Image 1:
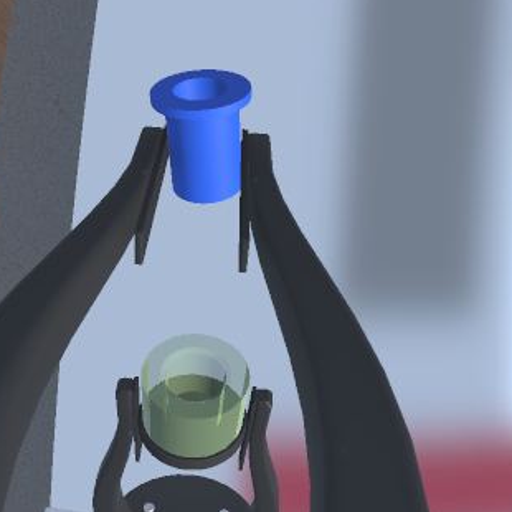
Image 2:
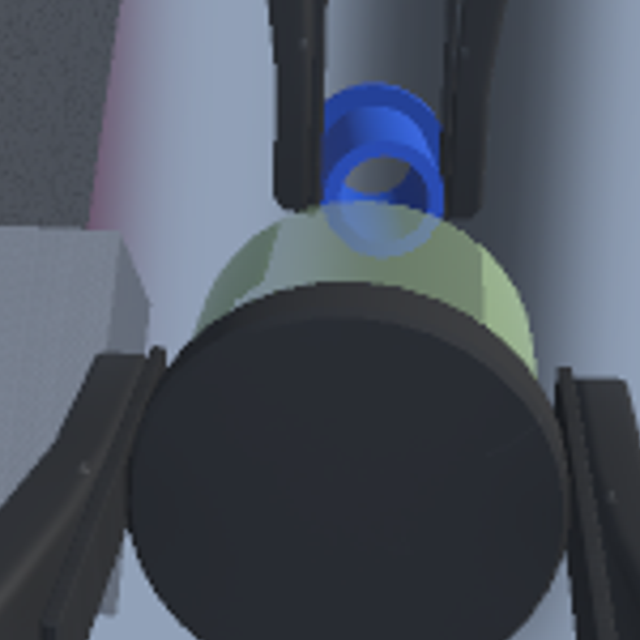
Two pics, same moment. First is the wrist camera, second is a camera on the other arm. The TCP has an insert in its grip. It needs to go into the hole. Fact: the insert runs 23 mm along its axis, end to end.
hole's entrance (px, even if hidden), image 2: (363, 361)
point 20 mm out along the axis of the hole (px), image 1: (198, 329)

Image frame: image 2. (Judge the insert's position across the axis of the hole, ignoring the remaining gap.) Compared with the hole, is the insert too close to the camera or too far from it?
Too far

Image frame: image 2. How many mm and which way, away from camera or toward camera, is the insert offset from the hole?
6 mm away from the camera.
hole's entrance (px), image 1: (195, 374)

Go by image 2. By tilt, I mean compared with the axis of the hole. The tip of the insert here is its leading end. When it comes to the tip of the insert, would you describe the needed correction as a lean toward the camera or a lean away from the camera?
Away
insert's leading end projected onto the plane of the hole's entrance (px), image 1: (196, 358)

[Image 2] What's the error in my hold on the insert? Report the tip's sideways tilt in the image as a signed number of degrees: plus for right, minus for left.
5.8°

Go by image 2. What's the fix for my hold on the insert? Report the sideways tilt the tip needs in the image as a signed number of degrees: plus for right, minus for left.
-5.8°
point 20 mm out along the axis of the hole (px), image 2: (372, 280)
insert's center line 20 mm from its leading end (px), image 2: (373, 160)
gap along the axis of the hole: 63 mm
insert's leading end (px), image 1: (207, 184)
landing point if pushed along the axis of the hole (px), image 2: (360, 417)
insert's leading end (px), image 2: (384, 199)
